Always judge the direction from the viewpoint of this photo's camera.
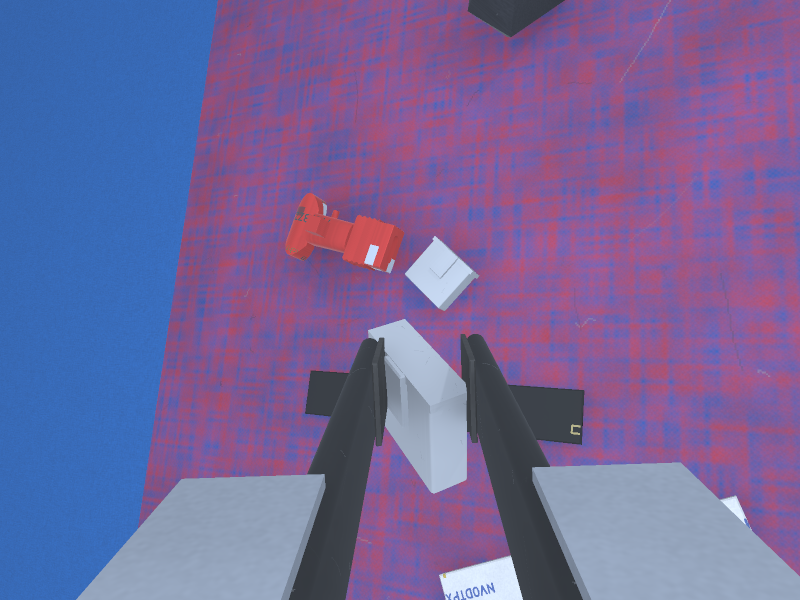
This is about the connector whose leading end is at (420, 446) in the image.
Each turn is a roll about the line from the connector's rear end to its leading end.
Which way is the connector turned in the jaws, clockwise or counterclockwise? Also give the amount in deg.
Counterclockwise, 26°
